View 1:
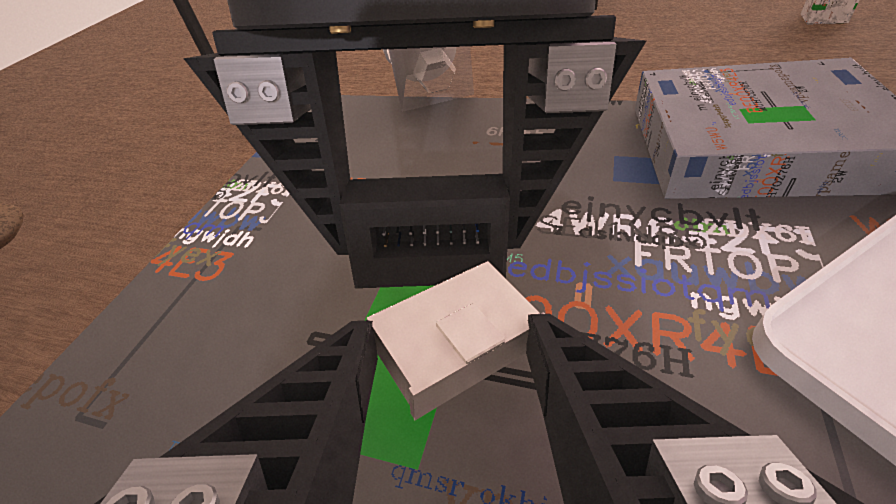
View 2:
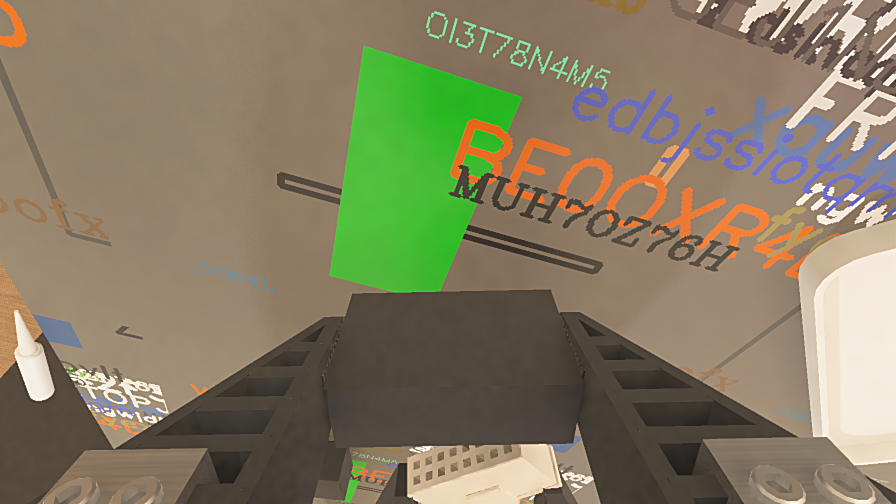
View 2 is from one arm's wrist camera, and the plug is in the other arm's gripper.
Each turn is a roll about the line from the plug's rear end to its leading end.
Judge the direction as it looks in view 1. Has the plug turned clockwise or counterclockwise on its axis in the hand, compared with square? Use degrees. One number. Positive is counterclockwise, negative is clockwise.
-4
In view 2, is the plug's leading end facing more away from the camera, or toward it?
Toward
